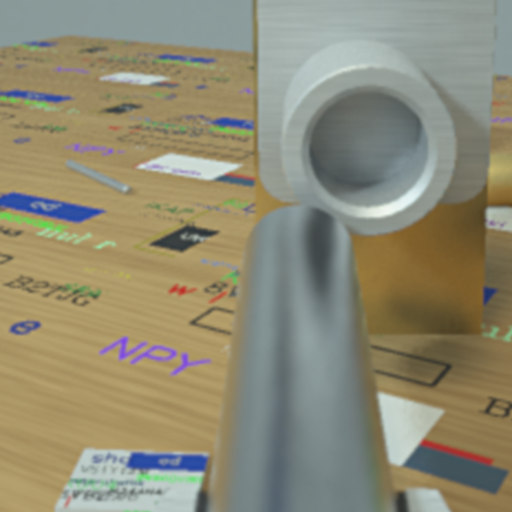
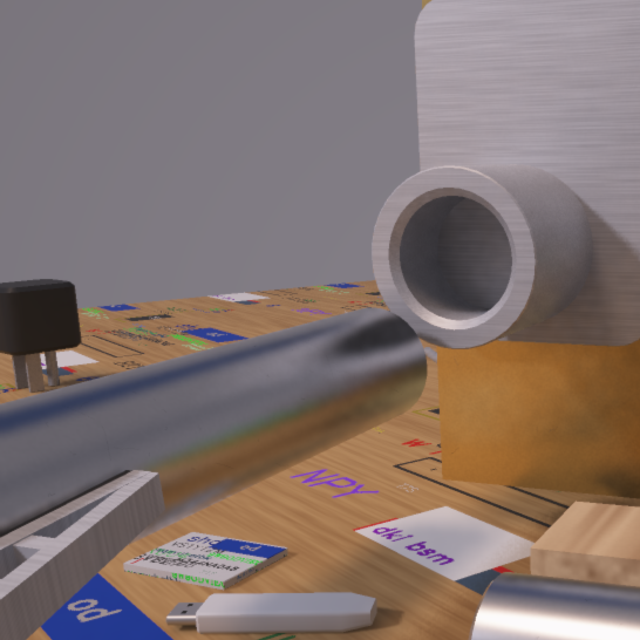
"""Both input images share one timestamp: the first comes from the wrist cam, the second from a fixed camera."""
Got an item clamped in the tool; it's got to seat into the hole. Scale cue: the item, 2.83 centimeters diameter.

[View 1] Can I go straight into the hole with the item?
Not yet. Move the item 21.0 mm right and 23.2 mm toward the camera. Then push it straight in.
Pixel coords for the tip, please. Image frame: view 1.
(298, 258)
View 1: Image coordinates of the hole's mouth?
(369, 152)
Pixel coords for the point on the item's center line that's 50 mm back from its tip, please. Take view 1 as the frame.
(299, 350)
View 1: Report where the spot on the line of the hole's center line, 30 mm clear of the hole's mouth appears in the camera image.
(379, 187)
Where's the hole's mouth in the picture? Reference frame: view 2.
(451, 259)
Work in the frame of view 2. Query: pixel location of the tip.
(376, 363)
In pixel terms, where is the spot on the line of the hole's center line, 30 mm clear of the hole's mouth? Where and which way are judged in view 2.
(391, 272)
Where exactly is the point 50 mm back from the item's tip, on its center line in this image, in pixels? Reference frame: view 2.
(254, 408)
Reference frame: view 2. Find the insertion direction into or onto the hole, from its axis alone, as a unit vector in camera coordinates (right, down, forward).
[0.34, -0.22, 0.92]
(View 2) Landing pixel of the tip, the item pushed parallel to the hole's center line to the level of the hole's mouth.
(391, 358)
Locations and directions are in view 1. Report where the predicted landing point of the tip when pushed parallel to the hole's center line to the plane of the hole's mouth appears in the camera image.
(298, 247)
